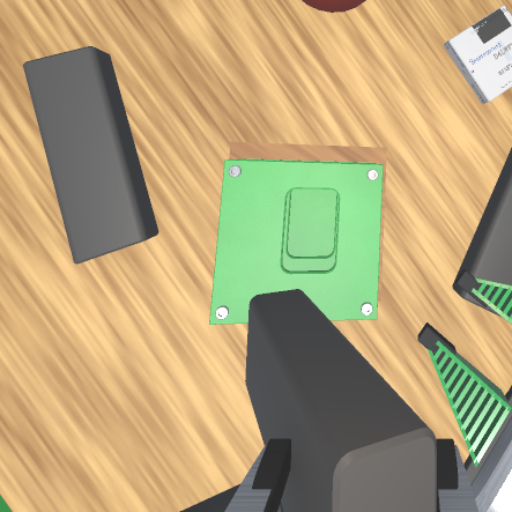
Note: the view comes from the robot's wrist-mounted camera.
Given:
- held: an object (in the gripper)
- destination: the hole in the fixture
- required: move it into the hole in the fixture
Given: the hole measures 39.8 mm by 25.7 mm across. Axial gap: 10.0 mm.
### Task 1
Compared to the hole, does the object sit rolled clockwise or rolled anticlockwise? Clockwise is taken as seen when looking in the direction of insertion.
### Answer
anticlockwise
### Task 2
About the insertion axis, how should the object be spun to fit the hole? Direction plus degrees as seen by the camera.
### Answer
CW 2°
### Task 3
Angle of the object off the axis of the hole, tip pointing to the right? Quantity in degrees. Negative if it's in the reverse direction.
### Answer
-17
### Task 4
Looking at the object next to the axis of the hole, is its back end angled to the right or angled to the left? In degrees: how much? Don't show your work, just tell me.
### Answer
right, 17 deg
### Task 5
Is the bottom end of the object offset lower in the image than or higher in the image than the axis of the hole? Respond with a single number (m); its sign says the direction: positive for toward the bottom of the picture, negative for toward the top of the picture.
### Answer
+0.0444
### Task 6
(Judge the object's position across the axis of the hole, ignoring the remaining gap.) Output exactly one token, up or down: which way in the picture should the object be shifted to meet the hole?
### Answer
up
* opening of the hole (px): (310, 230)
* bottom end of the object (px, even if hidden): (275, 336)
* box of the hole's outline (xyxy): [280, 188, 339, 272]
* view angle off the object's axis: 24 deg
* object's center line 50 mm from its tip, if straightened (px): (260, 395)
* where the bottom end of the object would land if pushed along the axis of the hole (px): (278, 327)
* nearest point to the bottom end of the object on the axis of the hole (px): (310, 233)
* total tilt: 17 deg
